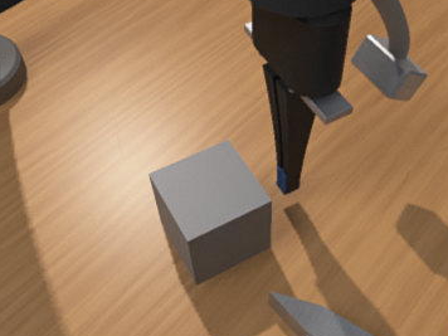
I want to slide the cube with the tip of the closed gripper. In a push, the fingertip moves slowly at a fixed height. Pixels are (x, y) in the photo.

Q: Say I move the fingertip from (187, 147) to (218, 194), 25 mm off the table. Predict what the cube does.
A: It slides, and turns clockwise by about 5° (seen from above).
